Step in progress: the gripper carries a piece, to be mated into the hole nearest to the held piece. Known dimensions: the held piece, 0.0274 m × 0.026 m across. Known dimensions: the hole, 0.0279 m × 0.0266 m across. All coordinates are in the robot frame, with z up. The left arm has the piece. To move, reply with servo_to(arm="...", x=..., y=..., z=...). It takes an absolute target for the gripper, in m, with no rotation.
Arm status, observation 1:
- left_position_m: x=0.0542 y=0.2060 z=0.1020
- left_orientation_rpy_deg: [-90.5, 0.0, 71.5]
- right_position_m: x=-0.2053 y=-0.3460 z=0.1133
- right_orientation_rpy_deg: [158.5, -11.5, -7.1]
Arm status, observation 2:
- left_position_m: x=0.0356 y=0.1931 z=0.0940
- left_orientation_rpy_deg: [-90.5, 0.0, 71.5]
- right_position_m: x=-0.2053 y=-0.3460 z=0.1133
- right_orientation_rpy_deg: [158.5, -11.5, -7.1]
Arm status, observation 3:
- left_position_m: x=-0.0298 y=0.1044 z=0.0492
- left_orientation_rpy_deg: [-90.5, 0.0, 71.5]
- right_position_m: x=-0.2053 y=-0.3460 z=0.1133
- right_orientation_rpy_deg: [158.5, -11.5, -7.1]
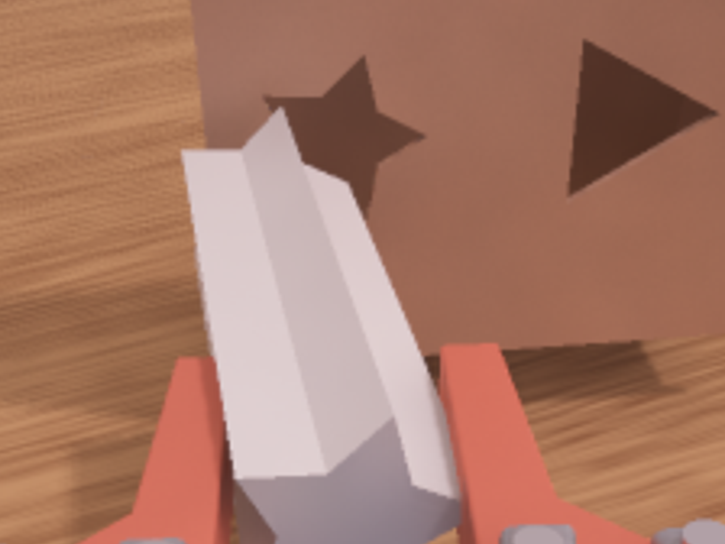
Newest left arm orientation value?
[-90.5, 0.0, 71.5]
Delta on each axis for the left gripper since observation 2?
x=-0.0654 y=-0.0887 z=-0.0448
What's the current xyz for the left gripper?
x=-0.0298 y=0.1044 z=0.0492
